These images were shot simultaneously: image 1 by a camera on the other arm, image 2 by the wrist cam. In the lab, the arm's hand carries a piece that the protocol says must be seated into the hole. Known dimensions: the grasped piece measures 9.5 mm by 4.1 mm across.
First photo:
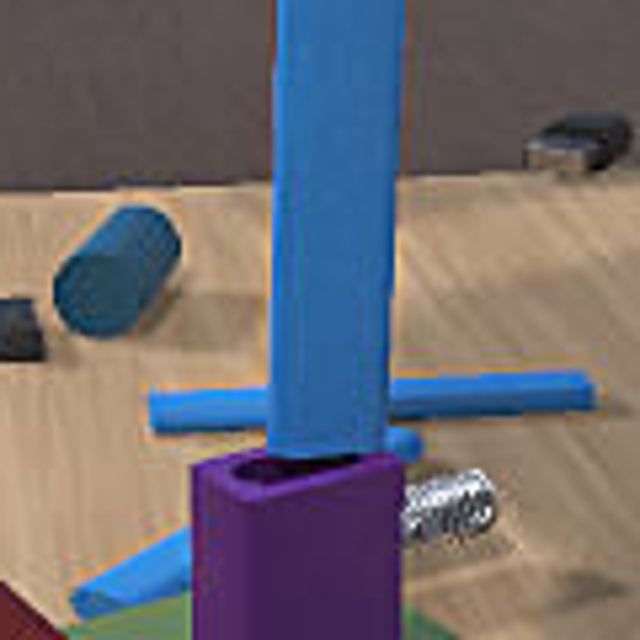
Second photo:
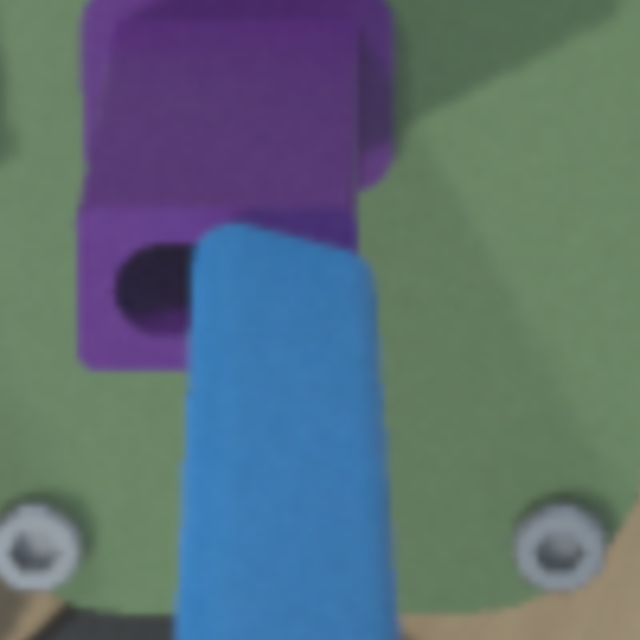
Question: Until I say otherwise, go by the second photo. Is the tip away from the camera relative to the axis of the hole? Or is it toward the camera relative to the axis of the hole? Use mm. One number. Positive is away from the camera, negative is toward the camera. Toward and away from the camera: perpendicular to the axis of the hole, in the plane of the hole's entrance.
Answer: -1.4
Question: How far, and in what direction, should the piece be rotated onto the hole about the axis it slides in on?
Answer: 16 degrees counterclockwise
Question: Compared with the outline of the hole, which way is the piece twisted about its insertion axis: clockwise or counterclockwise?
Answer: It's twisted clockwise.
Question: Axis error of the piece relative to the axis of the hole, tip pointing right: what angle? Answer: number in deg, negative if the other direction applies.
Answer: -2
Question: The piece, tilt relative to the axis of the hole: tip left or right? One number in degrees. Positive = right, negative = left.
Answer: -2
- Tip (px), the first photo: (327, 446)
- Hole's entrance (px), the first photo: (297, 463)
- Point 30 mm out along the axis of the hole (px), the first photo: (296, 72)
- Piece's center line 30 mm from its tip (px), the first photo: (340, 59)
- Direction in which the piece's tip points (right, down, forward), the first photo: [-0.02, 0.94, 0.34]
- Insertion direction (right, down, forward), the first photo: [0.00, 0.93, 0.36]
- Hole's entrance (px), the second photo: (216, 290)
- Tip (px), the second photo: (284, 273)
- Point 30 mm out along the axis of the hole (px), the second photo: (181, 624)
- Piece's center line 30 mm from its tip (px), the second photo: (288, 603)
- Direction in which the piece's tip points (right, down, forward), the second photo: [-0.03, -0.23, 0.97]
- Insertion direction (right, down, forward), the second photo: [0.00, -0.23, 0.97]
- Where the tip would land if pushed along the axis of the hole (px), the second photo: (284, 270)
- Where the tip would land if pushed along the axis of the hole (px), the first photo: (327, 449)
